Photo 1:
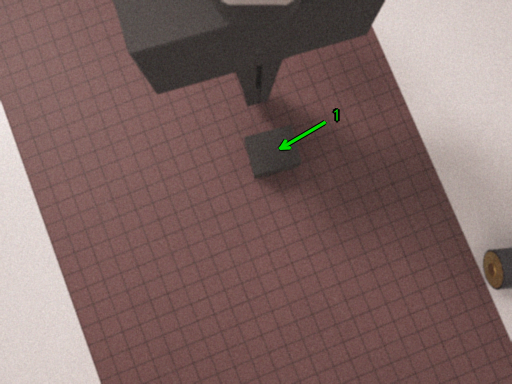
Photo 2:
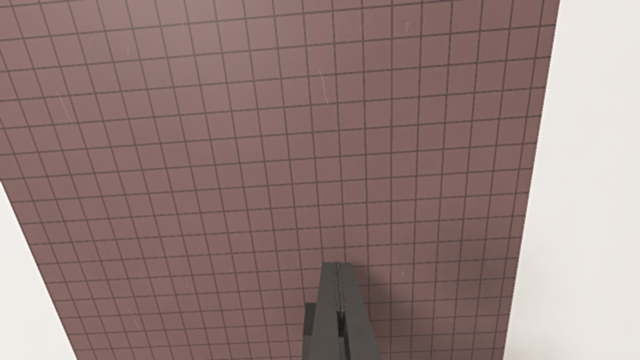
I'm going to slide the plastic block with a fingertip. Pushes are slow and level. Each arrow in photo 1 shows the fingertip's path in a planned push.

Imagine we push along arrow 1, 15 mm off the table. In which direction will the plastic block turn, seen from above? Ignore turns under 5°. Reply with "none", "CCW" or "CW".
none
